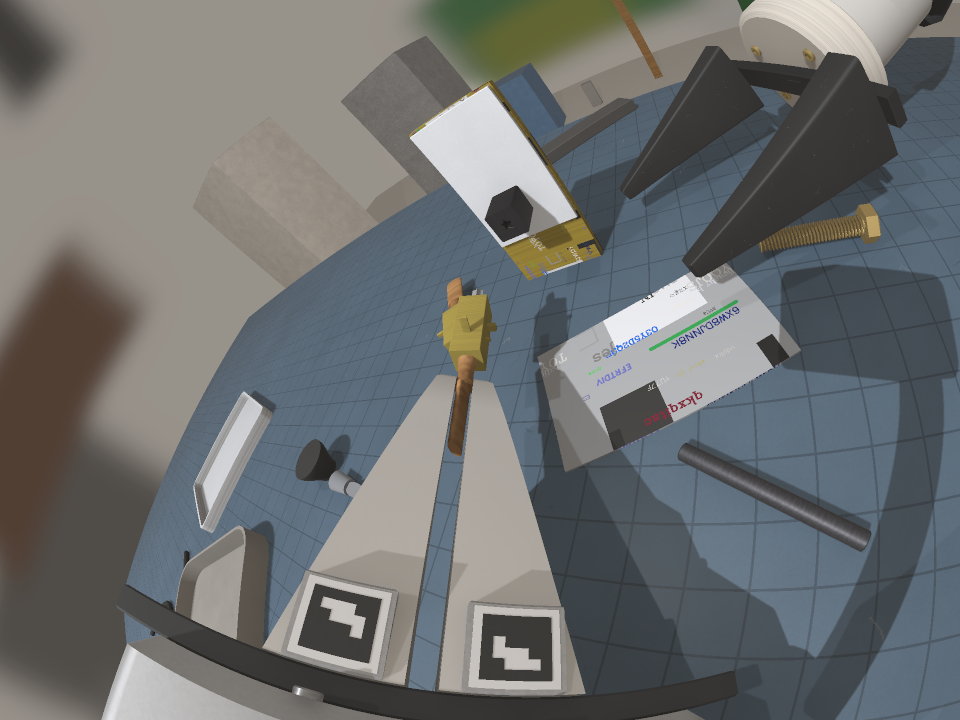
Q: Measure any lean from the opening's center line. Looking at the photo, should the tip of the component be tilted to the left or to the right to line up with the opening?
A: To the right.
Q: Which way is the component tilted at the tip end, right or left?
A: Left
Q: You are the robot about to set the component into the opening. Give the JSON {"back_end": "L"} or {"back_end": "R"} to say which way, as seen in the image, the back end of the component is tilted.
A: {"back_end": "R"}
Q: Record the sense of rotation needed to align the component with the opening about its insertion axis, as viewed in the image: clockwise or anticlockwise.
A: anticlockwise
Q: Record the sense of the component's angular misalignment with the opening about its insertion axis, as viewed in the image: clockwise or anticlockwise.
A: clockwise
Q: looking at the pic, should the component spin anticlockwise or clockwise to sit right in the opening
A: anticlockwise
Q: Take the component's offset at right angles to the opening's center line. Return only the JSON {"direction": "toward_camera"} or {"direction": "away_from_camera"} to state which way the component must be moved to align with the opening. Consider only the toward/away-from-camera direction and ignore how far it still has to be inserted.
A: {"direction": "toward_camera"}
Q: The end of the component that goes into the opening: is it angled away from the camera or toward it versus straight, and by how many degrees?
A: Away from the camera, 3.3°
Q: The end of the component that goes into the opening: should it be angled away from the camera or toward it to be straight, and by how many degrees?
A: Toward the camera, 3.3°
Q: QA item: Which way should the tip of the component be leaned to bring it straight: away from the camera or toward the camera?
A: The tip should be leaned 3.3° toward the camera.
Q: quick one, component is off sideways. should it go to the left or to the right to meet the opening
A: to the right
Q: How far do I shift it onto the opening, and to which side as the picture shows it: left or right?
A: 3.8 mm to the right
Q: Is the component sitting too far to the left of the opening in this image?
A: Yes
